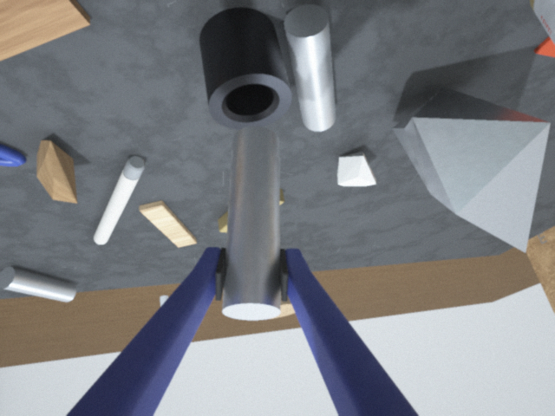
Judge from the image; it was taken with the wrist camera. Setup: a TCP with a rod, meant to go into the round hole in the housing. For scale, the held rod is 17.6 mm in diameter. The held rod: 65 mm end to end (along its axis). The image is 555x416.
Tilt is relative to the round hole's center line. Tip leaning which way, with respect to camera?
Away from the camera.

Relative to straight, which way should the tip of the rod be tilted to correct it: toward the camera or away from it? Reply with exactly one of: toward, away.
toward

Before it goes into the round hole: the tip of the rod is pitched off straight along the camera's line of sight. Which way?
Away from the lens

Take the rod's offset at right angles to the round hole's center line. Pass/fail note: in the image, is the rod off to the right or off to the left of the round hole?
Off to the left

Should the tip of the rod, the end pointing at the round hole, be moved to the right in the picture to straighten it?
No
